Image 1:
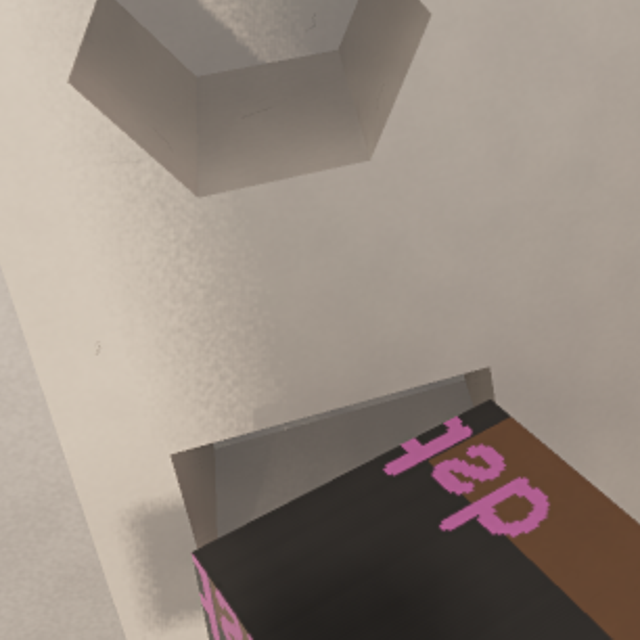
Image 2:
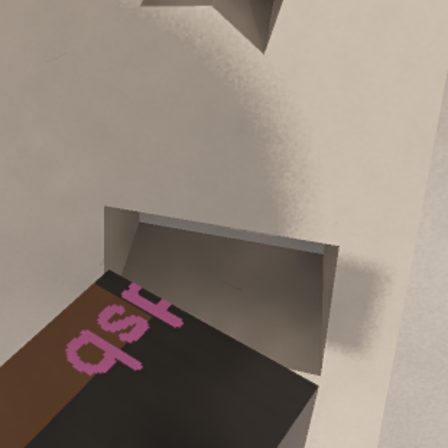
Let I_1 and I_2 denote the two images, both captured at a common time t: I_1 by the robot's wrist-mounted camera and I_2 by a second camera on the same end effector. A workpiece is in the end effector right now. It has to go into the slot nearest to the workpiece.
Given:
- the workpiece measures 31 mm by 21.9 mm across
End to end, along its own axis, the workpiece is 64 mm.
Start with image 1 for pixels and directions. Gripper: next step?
Tilt the workpiece's rear end 21.4° left, pivoting on its leading end. Turn it 3.6° counterclockwise, as seen from its rear end. Move the workpiece 4.5 mm to the far side. Then guide it straight in.
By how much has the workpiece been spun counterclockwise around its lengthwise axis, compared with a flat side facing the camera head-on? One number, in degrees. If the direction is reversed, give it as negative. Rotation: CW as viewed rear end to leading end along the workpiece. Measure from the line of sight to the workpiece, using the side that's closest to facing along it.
-23.0
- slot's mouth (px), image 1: [355, 496]
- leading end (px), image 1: [363, 556]
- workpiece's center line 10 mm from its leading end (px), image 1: [416, 617]
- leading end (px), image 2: [197, 379]
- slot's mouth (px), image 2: [211, 290]
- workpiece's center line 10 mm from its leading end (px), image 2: [159, 424]
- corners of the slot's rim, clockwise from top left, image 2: [104, 205], [339, 246], [320, 376], [103, 327]
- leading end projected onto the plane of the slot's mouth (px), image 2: [210, 313]
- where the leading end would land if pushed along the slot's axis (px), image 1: [347, 464]
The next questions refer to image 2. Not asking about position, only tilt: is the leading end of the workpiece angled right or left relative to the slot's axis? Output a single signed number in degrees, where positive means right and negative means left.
21.4
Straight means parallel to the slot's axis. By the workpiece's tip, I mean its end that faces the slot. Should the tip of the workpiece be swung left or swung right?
It should be swung left.
